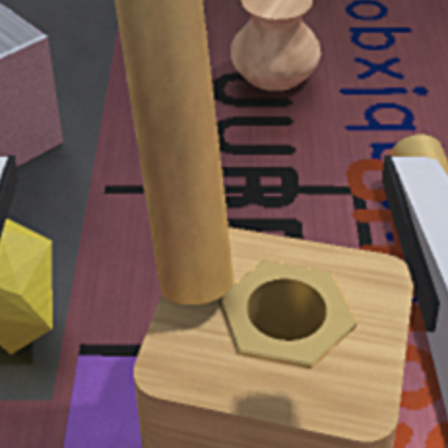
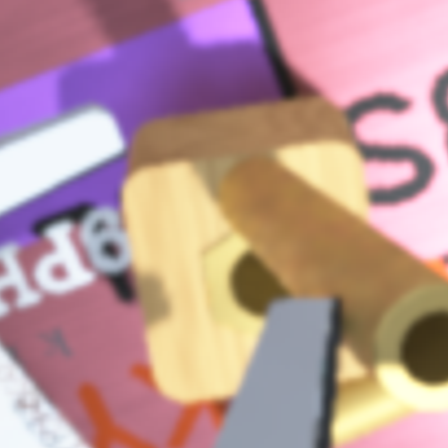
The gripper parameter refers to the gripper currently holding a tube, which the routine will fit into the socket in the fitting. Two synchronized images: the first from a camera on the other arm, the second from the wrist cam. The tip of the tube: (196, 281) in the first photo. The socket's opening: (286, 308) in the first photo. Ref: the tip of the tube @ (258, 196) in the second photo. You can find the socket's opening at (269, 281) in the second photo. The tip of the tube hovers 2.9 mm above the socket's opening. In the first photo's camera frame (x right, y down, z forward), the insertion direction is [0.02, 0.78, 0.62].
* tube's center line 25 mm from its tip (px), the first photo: (181, 167)
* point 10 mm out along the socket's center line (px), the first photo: (288, 272)
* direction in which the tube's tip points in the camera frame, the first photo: [0.11, 0.89, 0.44]
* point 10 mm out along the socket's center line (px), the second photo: (272, 304)
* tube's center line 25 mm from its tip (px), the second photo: (290, 224)
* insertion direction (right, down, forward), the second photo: [-0.16, -0.37, 0.92]
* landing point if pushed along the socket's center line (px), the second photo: (257, 191)
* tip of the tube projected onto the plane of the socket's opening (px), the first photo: (196, 291)

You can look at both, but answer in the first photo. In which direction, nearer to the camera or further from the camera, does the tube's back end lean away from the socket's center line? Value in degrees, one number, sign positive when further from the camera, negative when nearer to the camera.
12

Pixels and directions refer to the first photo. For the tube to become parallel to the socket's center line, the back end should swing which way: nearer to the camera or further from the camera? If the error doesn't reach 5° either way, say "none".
nearer

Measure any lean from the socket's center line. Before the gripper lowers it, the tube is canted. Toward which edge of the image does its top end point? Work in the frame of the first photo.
Left

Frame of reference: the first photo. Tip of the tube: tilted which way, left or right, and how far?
5° to the right

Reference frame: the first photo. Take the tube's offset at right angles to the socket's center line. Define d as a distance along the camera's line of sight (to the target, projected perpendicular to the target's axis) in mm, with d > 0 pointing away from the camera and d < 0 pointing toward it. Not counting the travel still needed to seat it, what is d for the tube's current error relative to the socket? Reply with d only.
3.9

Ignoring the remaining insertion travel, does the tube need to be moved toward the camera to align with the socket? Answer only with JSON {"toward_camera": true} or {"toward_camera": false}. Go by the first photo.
{"toward_camera": true}

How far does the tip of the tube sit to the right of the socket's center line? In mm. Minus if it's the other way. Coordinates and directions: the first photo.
-17.1

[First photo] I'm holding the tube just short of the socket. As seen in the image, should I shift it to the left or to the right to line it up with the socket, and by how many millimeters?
To the right, 17.1 mm
